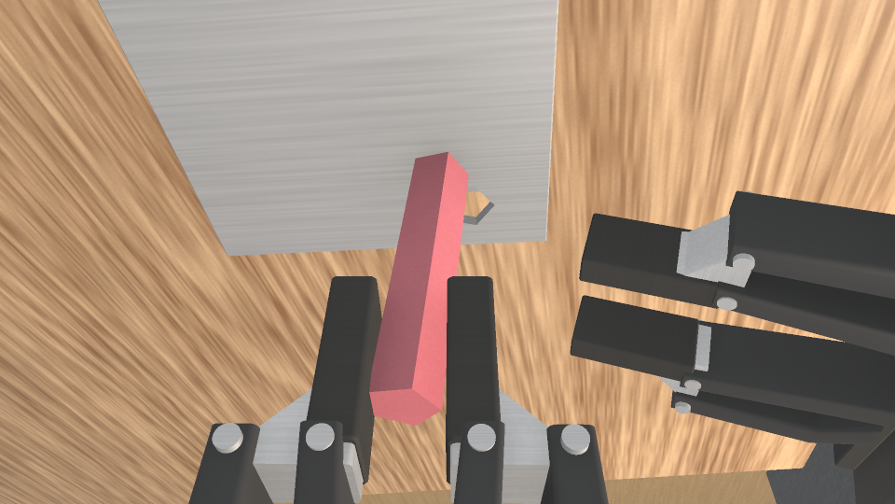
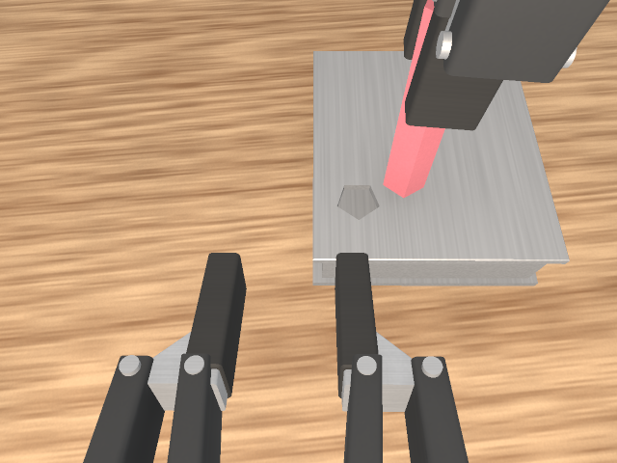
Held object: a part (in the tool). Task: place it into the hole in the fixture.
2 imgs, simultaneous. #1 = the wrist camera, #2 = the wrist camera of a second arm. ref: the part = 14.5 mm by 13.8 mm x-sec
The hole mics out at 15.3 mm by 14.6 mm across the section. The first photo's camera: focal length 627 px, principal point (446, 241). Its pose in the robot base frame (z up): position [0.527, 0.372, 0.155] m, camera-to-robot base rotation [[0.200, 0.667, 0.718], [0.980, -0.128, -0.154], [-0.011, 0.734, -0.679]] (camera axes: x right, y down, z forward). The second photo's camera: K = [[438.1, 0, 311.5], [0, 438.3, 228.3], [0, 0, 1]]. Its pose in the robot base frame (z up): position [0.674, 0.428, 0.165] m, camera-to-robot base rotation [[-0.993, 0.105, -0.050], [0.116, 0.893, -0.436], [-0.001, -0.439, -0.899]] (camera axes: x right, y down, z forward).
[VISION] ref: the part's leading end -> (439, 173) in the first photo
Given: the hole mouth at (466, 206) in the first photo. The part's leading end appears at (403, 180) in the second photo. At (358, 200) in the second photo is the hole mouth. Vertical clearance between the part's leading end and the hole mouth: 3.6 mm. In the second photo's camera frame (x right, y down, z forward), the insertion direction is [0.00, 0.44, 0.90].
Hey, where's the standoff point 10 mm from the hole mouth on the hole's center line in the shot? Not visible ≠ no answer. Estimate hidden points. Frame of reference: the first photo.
(466, 232)

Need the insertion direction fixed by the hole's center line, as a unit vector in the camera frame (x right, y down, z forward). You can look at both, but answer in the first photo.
[0.01, -0.73, 0.68]

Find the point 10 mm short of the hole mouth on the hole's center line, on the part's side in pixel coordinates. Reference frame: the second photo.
(360, 185)

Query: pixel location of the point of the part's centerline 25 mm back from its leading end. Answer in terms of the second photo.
(417, 132)

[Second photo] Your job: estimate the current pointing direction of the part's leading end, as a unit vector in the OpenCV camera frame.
[0.00, 0.52, 0.86]

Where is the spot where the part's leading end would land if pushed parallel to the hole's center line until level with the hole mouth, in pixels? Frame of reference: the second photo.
(401, 186)

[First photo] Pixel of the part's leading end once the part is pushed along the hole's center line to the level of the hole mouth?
(439, 164)

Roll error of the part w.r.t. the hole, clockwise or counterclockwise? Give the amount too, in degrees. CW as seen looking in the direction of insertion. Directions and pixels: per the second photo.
clockwise, 4°

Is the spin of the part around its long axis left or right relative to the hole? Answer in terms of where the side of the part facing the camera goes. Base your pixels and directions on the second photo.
left

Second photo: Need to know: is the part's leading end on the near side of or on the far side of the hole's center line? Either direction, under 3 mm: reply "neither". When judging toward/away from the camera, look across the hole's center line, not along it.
far side

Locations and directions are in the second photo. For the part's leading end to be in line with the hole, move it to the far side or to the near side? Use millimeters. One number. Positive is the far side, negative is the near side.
-10.4

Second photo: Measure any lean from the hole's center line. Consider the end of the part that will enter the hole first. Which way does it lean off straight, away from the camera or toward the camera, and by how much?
Toward the camera, 5°

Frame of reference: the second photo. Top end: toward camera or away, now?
away

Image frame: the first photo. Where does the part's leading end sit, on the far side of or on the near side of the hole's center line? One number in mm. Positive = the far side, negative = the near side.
-15.7

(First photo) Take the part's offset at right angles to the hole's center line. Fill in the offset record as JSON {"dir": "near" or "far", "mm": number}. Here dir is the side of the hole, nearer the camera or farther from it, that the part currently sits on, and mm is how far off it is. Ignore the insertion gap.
{"dir": "near", "mm": 15.7}
